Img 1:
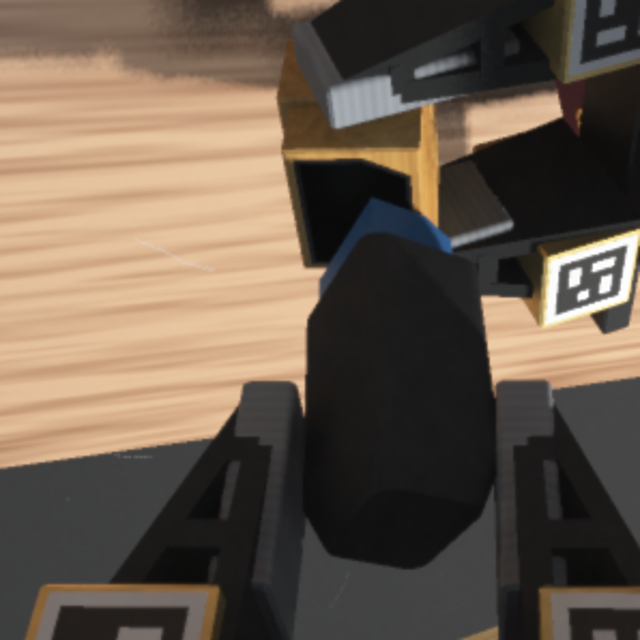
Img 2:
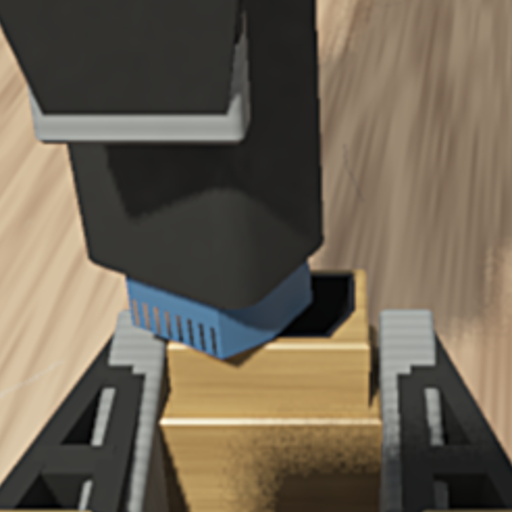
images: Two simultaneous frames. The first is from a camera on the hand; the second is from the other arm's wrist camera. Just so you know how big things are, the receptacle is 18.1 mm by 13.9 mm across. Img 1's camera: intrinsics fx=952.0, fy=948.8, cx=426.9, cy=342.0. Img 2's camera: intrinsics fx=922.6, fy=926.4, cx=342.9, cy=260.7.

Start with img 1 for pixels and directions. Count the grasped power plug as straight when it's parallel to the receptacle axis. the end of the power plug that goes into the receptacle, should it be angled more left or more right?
right
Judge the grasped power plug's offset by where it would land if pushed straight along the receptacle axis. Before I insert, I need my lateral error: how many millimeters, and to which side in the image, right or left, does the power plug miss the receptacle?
4.6 mm, right
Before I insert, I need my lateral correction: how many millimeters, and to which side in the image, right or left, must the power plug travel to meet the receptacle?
4.6 mm, left
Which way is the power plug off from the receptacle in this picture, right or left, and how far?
Right, 4.6 mm
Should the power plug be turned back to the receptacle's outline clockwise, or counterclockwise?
counterclockwise
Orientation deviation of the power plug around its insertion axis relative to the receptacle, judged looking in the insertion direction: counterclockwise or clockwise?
clockwise
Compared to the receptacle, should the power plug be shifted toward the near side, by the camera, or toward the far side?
Toward the near side, 5.9 mm.
